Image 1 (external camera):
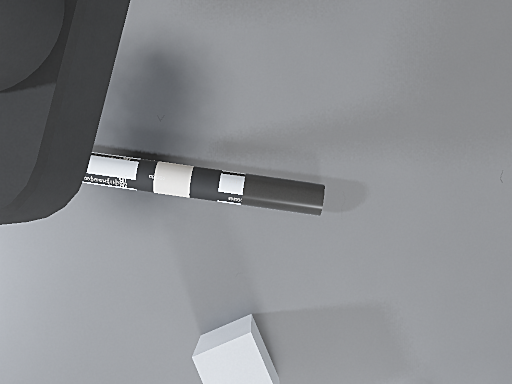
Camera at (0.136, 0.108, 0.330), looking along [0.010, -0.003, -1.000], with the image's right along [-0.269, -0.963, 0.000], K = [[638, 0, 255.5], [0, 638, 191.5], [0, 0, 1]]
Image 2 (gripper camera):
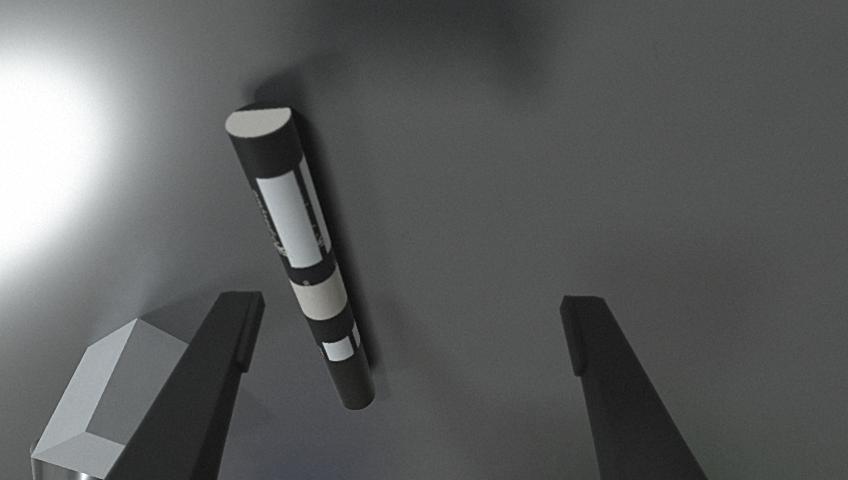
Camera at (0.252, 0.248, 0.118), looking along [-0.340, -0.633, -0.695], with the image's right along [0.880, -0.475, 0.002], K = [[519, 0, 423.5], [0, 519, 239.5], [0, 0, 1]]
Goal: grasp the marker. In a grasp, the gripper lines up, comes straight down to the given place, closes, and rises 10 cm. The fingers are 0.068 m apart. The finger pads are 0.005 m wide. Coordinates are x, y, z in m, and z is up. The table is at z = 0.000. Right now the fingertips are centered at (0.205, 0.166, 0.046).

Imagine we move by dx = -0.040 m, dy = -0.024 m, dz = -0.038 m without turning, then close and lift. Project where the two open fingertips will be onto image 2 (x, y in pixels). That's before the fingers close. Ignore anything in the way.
(243, 279) and (446, 282)

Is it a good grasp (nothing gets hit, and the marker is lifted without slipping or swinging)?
Yes.

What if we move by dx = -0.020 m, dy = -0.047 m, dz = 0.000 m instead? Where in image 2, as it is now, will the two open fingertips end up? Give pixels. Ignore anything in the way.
(318, 403) and (545, 405)
